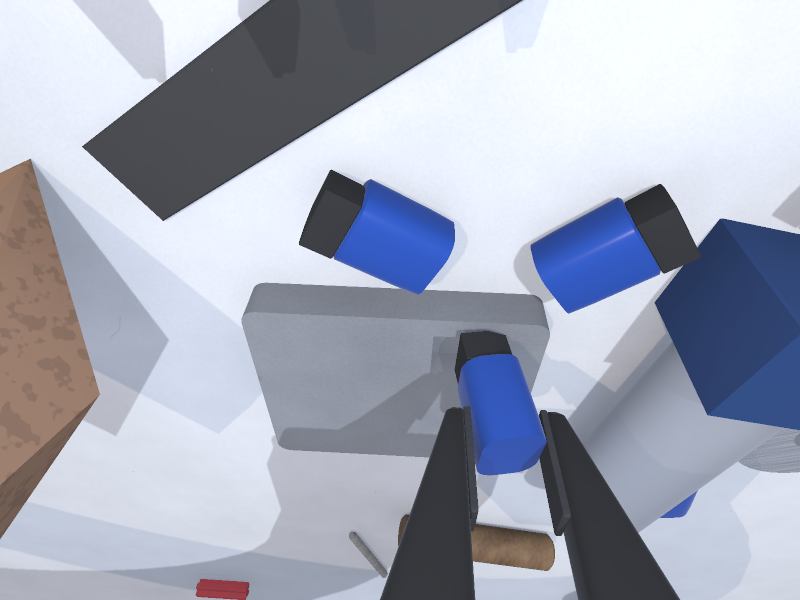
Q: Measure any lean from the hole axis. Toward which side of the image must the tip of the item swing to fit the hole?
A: Right
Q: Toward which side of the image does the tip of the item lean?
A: Left
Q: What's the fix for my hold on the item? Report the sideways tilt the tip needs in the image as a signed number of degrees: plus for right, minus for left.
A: 9°
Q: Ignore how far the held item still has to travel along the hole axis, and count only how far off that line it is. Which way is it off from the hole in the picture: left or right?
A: Right
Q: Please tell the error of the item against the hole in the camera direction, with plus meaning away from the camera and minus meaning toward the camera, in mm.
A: -4 mm
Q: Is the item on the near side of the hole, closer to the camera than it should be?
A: Yes
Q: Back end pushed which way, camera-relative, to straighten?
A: Toward the camera.
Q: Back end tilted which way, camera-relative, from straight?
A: Away from the camera.
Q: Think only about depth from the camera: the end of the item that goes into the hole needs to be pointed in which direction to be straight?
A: Away from the camera
